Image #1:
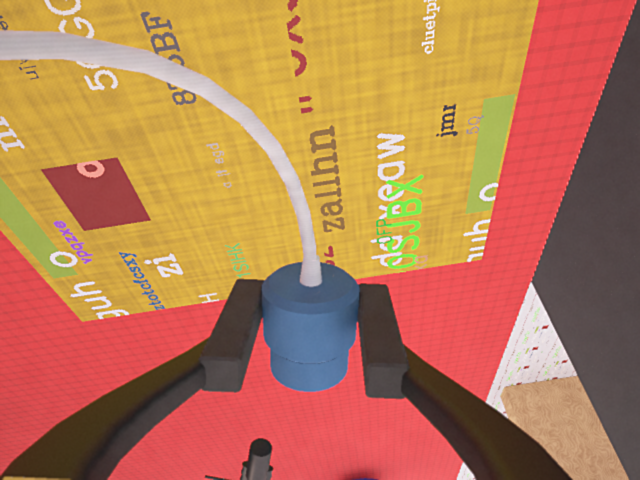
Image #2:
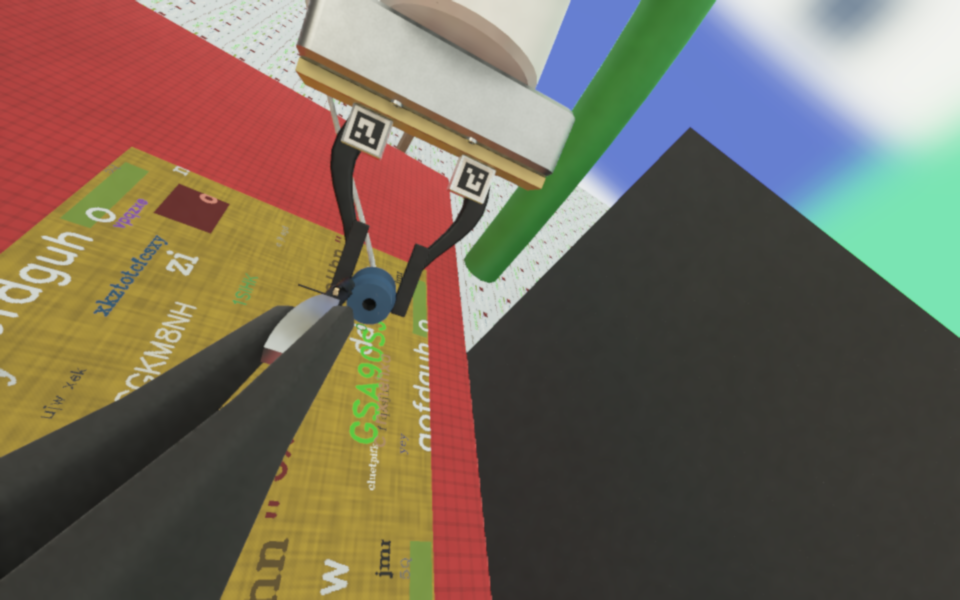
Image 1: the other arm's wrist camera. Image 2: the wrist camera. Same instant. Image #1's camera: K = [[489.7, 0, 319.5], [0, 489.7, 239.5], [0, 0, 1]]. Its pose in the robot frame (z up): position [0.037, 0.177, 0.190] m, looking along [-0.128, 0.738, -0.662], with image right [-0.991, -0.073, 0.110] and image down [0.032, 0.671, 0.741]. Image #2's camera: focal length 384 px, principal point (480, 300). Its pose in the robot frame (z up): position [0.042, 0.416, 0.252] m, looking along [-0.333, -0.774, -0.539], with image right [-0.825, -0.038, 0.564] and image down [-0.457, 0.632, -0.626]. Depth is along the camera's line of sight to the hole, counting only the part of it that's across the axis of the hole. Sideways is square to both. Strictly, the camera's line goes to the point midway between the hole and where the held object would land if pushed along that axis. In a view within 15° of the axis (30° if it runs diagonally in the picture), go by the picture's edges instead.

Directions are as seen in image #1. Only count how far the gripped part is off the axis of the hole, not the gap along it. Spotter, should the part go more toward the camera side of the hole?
No

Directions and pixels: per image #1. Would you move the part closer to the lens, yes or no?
No

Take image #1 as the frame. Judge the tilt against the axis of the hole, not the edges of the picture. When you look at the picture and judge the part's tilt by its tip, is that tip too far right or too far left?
The tip is too far right.

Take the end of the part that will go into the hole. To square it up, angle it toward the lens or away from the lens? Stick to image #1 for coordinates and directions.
Away from the lens

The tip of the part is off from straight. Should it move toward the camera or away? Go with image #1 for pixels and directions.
away

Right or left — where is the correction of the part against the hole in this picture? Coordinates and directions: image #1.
Right
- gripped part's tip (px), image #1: (261, 447)
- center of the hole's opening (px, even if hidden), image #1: (309, 364)
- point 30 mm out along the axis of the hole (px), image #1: (307, 451)
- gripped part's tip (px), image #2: (347, 284)
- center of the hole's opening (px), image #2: (369, 304)
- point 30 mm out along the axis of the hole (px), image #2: (362, 333)
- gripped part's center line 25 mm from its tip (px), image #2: (324, 307)
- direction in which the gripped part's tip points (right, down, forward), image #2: [-0.02, -0.34, 0.94]
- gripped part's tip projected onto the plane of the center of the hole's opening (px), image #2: (353, 272)
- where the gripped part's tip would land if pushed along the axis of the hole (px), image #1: (259, 395)

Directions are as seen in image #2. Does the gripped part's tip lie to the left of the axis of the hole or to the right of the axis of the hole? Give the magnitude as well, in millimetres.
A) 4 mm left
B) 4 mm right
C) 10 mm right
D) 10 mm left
D

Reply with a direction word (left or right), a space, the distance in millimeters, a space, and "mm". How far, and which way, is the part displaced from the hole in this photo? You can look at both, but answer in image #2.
left 10 mm
